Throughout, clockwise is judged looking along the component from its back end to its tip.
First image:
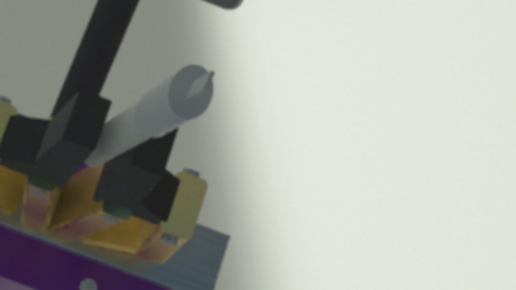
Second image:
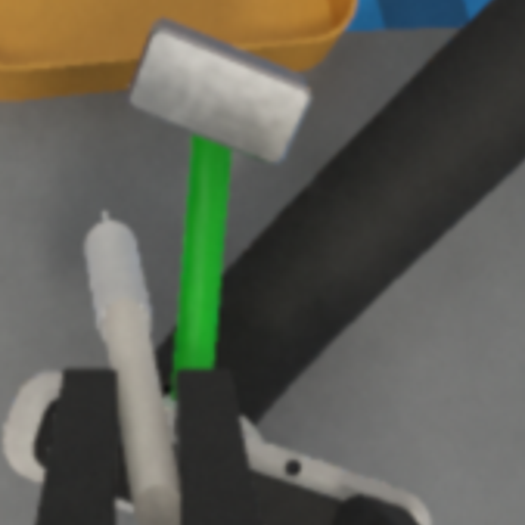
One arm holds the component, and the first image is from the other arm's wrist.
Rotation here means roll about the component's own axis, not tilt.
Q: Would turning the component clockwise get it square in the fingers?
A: yes
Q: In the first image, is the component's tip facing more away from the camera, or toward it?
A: toward
